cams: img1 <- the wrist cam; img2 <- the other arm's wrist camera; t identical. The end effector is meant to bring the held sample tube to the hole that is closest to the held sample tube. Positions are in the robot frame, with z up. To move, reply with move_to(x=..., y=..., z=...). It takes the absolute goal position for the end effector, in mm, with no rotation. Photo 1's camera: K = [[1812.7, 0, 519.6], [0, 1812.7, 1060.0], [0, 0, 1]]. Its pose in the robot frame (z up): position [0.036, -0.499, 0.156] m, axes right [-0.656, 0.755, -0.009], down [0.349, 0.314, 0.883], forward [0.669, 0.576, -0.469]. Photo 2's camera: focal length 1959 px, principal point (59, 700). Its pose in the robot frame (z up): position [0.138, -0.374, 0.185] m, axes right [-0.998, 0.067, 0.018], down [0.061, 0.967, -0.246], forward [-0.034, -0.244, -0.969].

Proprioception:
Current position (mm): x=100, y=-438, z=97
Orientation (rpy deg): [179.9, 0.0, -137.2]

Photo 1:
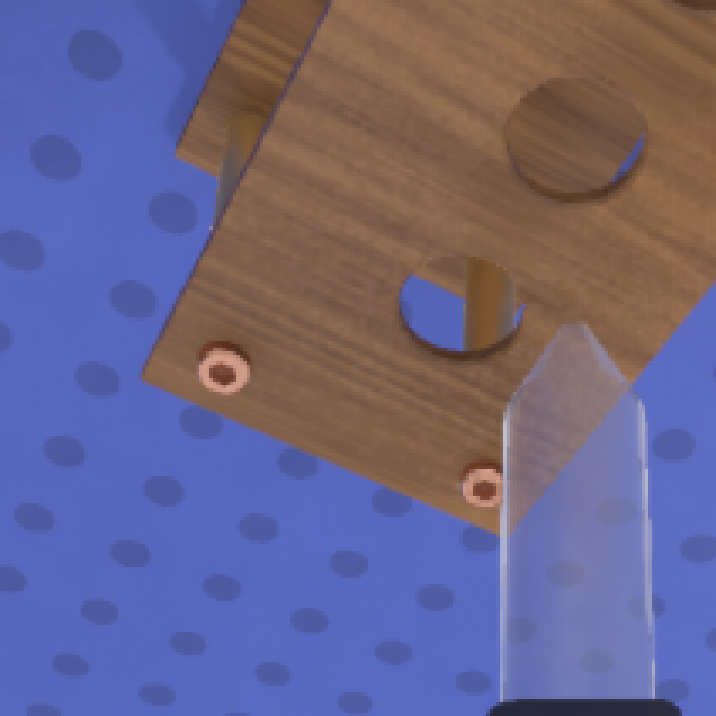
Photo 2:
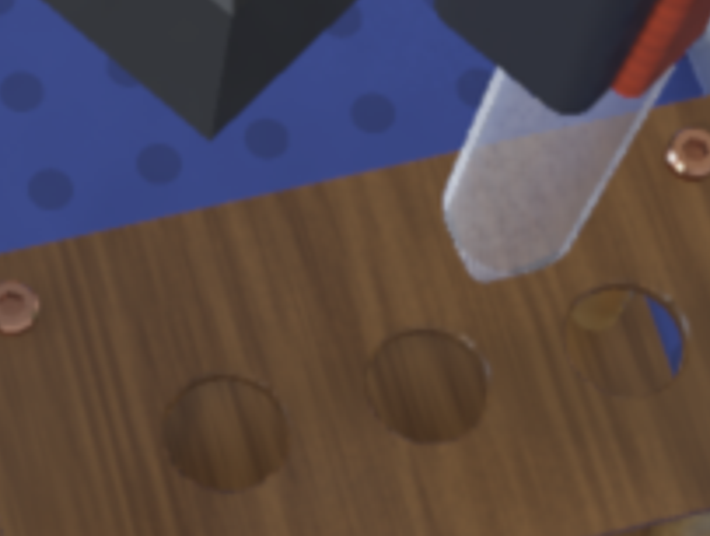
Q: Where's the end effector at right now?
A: x=100, y=-438, z=97
